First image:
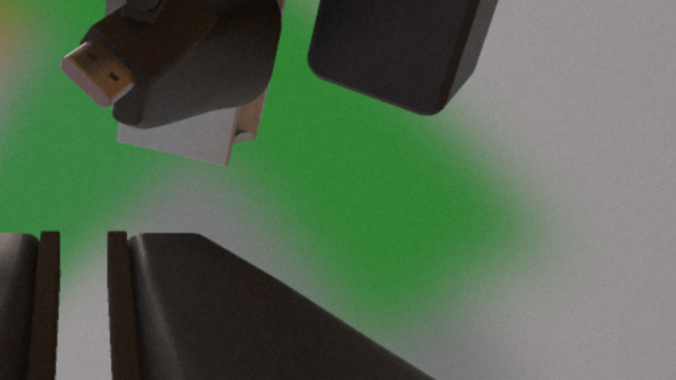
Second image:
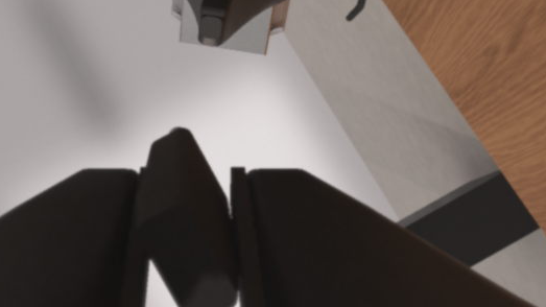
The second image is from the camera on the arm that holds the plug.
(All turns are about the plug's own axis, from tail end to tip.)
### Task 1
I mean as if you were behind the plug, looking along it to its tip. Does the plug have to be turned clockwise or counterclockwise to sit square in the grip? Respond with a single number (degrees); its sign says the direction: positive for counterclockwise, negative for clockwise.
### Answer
-28

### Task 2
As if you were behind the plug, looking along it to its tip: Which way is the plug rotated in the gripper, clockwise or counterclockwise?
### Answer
counterclockwise

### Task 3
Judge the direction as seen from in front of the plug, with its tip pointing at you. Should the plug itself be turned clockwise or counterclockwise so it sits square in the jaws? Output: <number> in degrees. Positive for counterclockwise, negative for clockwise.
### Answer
28
